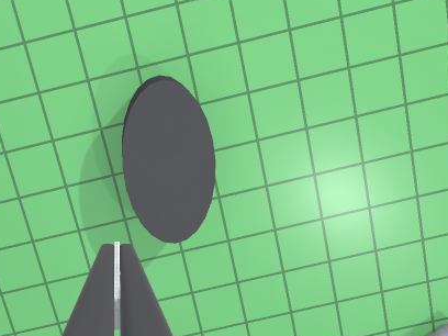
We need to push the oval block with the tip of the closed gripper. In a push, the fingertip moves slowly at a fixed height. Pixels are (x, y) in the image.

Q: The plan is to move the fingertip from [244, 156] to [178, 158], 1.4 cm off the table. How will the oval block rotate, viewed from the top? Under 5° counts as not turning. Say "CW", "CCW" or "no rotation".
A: no rotation
